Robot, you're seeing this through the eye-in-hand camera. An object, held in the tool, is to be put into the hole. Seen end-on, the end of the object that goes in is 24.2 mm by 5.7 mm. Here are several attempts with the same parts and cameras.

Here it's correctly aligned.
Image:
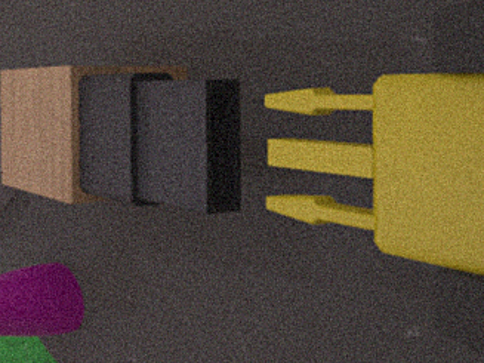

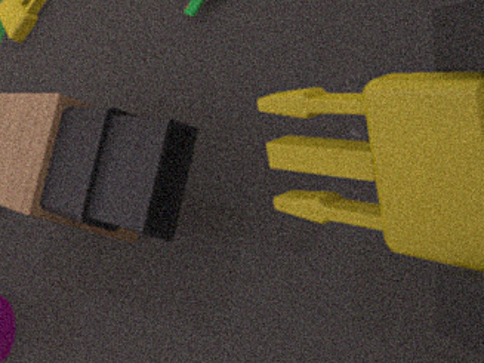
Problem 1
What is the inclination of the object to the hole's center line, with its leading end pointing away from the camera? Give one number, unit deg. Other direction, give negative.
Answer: 0.0
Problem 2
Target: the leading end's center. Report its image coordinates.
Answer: (276, 151)
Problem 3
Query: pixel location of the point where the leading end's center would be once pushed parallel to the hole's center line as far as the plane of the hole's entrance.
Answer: (164, 140)
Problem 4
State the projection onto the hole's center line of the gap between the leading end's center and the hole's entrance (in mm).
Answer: 27

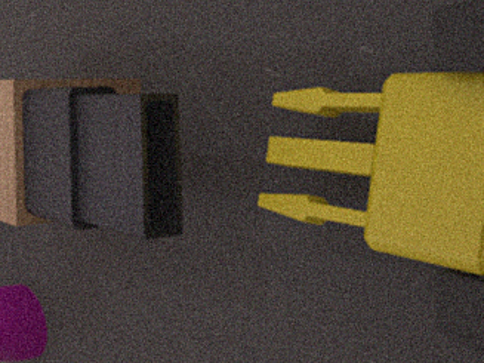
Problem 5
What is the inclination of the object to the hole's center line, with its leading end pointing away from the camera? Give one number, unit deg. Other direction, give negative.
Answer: -0.2
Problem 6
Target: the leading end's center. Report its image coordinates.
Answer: (276, 151)
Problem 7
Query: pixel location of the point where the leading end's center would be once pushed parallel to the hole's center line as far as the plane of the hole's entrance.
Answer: (232, 148)
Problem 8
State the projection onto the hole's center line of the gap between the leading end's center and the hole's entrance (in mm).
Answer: 9

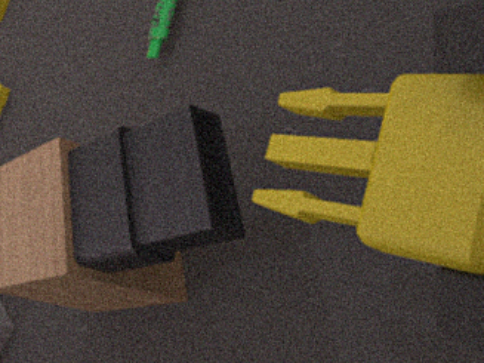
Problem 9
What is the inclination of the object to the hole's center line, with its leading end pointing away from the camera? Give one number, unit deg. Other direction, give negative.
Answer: 11.4
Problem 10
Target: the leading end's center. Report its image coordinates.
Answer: (276, 150)
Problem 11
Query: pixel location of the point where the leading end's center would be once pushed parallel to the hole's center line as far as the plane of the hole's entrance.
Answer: (211, 171)
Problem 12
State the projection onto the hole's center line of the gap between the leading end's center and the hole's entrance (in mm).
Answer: 14

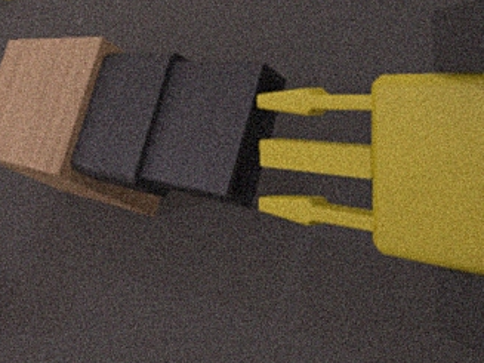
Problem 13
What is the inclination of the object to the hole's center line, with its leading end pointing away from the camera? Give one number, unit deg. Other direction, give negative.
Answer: 4.4
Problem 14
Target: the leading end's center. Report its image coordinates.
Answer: (268, 151)
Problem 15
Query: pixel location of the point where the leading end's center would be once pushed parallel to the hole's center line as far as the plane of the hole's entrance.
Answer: (243, 148)
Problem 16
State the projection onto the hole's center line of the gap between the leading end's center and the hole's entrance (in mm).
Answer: 5

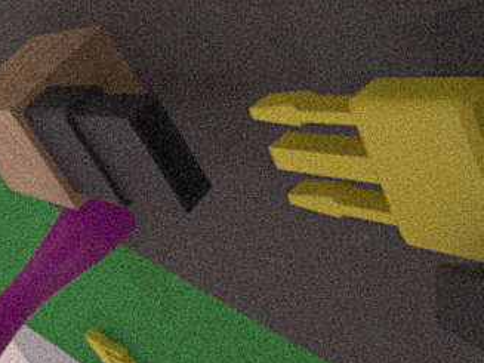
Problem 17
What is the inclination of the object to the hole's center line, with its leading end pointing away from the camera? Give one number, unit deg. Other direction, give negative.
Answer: 2.1
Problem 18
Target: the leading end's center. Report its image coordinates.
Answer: (280, 149)
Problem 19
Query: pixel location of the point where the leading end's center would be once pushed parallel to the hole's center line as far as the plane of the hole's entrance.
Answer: (185, 140)
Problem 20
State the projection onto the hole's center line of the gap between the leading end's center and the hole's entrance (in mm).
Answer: 22

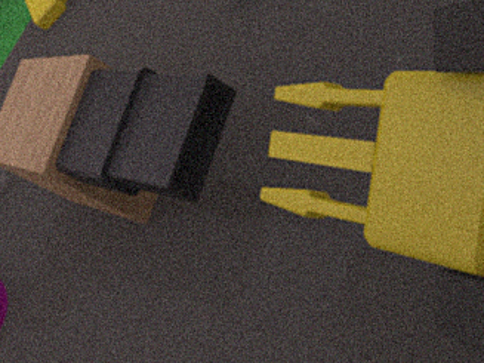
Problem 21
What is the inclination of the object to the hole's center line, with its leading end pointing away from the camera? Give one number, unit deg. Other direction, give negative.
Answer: 0.7
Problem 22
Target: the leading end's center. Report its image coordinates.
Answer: (279, 144)
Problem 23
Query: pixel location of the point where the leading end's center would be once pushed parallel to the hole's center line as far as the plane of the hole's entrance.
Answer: (192, 135)
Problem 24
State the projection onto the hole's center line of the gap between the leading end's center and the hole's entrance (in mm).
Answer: 20

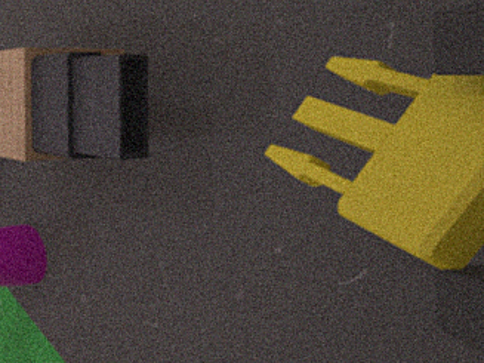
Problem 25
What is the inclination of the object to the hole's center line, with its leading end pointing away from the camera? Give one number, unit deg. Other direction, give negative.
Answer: 12.9
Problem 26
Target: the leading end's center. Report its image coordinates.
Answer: (308, 112)
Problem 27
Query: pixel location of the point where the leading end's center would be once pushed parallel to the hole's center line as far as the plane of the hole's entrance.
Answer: (132, 106)
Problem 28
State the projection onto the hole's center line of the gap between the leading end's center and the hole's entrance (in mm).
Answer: 45
